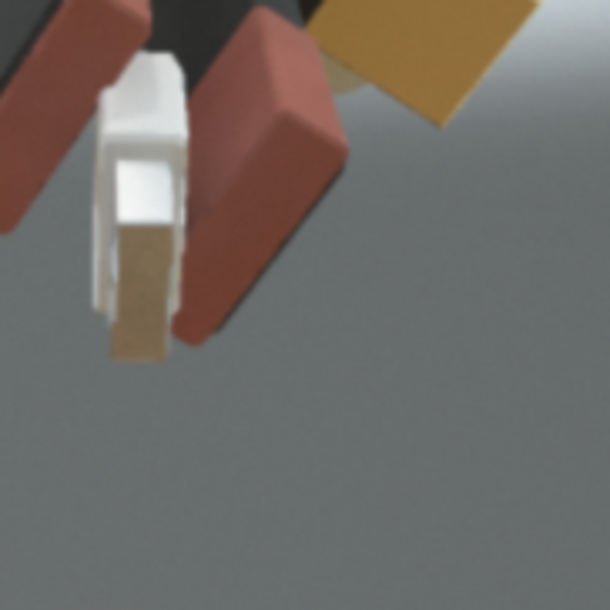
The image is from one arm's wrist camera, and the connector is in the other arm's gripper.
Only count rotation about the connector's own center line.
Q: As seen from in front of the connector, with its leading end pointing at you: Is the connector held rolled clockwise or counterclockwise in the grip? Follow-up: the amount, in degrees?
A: 32° counterclockwise
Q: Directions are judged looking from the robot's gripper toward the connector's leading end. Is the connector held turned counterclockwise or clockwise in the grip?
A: Clockwise
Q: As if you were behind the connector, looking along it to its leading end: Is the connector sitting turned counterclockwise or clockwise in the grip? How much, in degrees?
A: 32° clockwise
